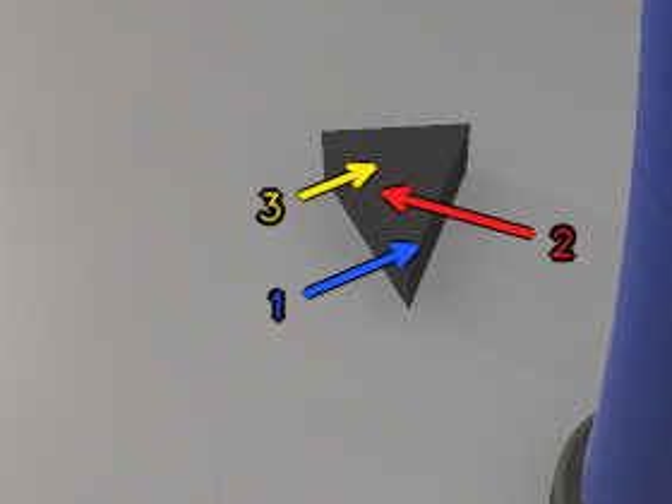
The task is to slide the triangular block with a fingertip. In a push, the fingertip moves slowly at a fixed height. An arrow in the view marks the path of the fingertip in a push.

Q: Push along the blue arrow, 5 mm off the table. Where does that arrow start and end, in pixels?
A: From (307, 293) to (414, 247)

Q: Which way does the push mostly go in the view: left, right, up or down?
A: right

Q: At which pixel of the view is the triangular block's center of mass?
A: (400, 194)

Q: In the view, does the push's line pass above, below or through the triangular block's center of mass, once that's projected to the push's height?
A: Below it

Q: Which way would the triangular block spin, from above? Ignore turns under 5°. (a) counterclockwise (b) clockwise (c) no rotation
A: a
